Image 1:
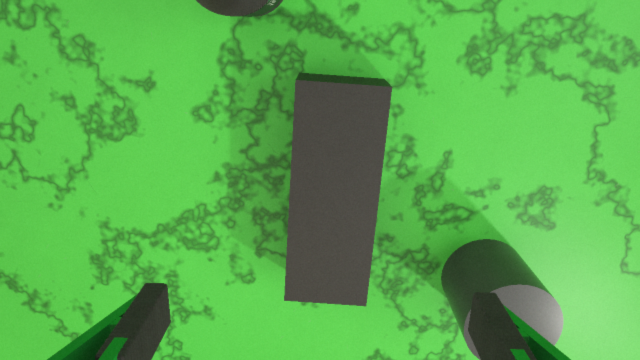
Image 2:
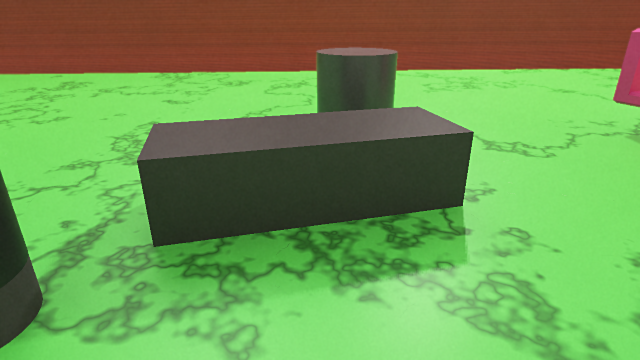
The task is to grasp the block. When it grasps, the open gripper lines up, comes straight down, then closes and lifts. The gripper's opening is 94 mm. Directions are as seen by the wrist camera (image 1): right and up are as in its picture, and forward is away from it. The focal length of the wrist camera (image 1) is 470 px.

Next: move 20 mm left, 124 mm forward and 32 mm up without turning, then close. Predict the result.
A finger hits the block on the way in.

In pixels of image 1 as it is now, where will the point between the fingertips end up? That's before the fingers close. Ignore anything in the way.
[285, 193]

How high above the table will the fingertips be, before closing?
10 mm
